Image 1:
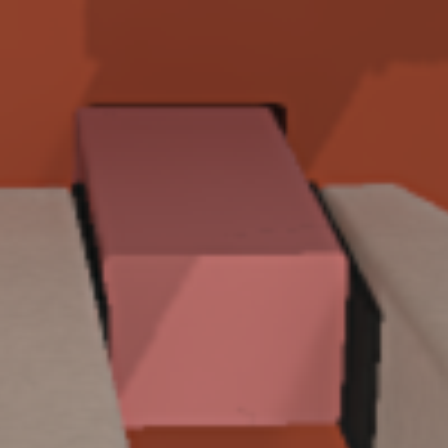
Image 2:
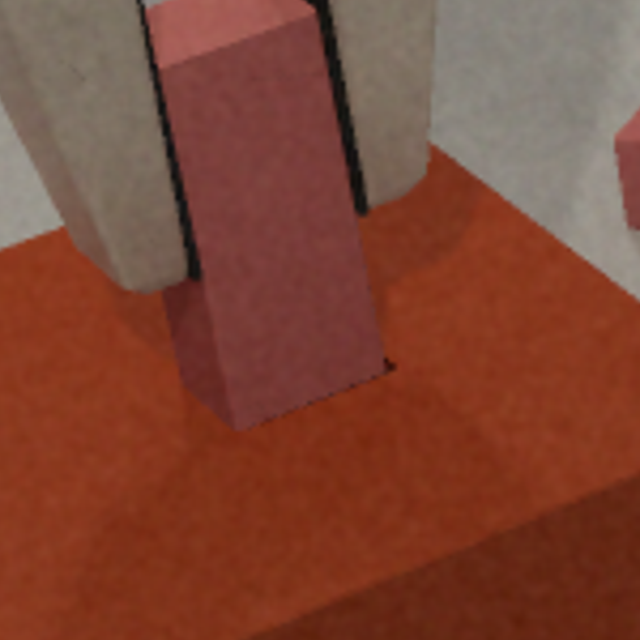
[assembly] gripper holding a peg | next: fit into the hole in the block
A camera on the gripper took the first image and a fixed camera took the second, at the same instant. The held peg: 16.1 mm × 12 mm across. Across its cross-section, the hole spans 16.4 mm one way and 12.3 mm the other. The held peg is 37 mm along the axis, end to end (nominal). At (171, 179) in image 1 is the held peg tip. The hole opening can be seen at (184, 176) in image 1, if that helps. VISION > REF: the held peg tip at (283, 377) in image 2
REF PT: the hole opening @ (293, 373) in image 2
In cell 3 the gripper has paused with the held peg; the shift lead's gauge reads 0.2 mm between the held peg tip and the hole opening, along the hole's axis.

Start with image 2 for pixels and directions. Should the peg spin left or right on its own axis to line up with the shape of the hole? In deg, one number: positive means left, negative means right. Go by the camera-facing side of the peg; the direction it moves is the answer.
0.5
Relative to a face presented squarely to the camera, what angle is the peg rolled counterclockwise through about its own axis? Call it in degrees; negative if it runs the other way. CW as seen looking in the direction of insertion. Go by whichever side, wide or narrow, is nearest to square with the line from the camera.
21.0
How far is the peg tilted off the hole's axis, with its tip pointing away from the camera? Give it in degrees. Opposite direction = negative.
0.0
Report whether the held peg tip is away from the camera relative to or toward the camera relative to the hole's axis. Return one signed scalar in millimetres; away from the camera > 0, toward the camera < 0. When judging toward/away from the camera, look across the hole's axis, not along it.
-0.6
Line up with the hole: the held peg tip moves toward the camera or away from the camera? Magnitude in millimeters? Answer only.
away, 0.6 mm
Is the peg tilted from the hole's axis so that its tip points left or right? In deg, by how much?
0.0°
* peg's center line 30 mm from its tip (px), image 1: (211, 303)
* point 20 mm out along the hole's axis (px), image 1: (211, 254)
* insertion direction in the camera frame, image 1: [-0.02, -0.27, 0.96]
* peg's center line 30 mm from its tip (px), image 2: (224, 92)
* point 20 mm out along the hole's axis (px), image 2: (254, 186)
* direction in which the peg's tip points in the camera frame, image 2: [0.09, 0.80, 0.59]
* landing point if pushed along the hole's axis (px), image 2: (284, 378)
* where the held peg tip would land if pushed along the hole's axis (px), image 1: (171, 178)
